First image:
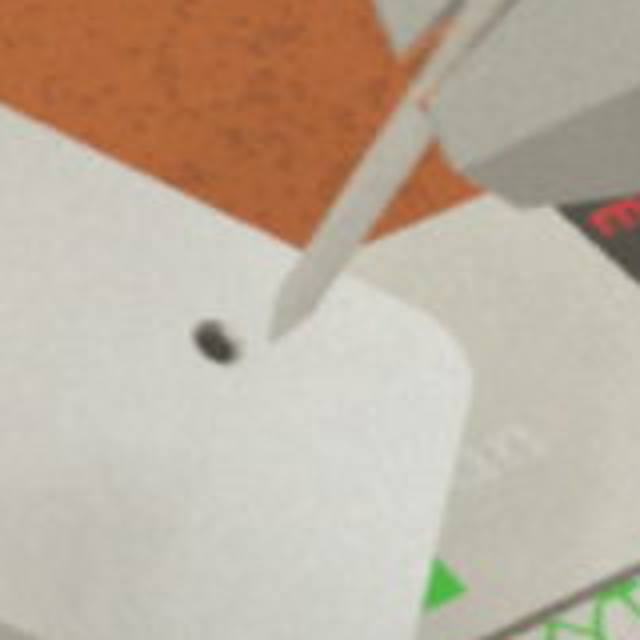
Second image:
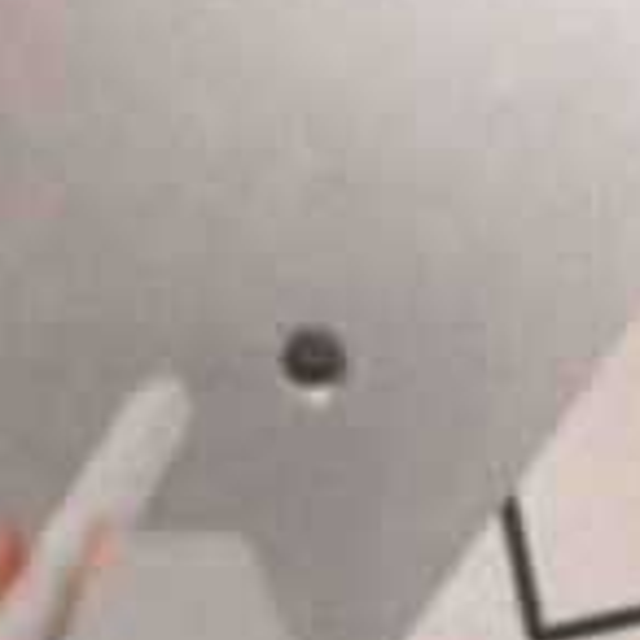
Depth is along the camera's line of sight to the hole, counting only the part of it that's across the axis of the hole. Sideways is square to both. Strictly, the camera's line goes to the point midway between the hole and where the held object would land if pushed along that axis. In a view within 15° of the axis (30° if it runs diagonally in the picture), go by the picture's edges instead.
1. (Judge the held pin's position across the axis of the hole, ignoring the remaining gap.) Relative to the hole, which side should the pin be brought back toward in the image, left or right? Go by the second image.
Right
